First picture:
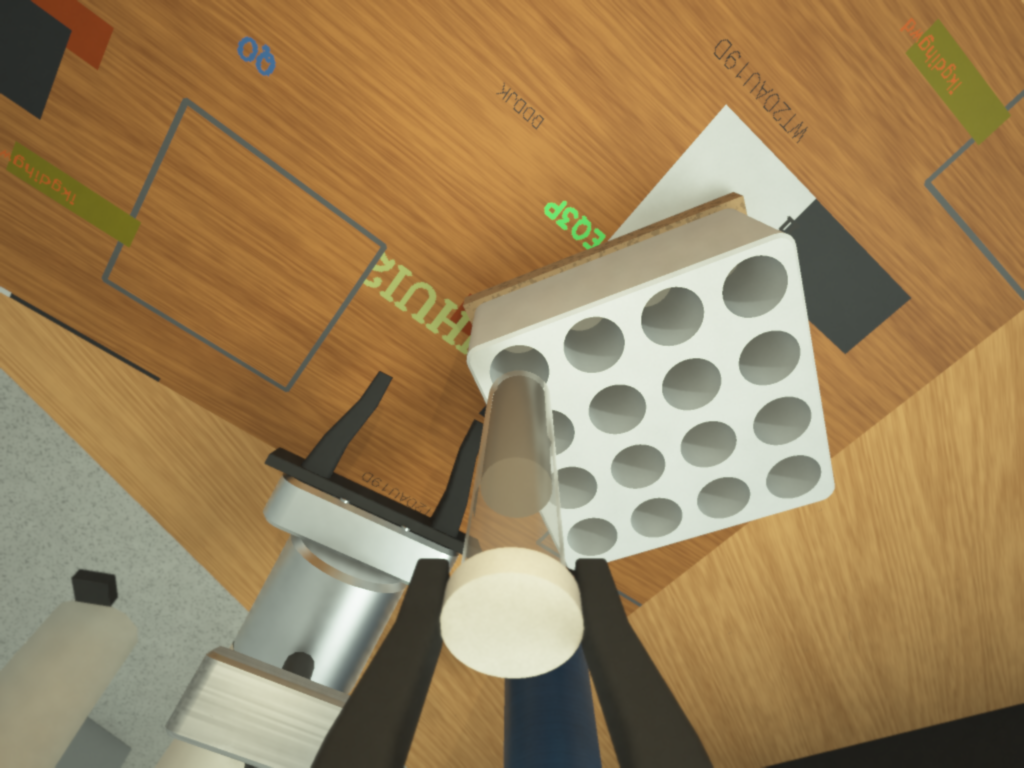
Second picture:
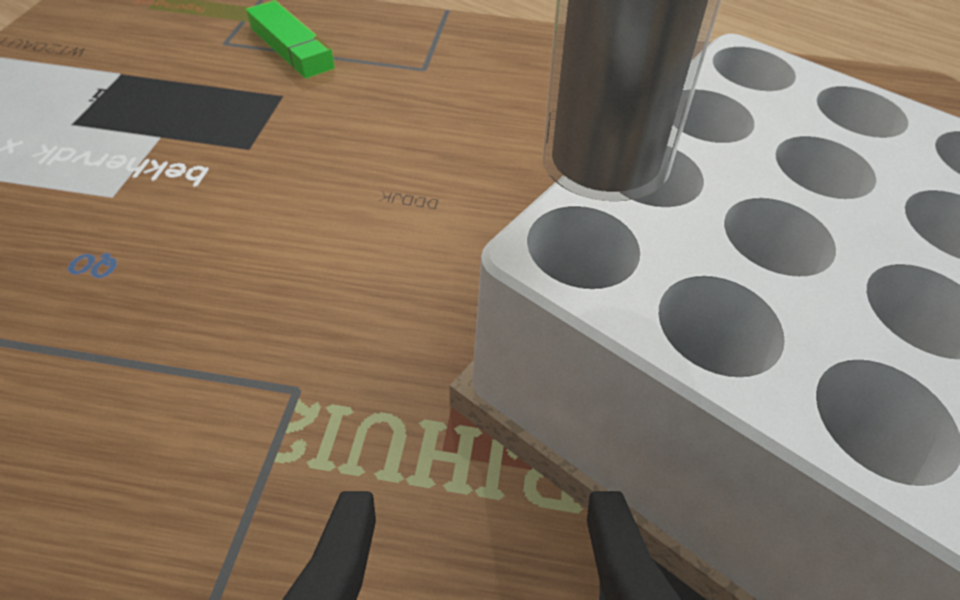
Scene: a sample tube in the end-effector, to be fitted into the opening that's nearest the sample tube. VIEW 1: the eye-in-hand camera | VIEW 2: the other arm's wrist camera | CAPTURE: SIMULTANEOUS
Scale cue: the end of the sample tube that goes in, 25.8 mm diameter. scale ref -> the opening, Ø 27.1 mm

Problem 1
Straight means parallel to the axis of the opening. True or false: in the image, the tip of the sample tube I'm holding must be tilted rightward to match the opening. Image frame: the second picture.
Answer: False
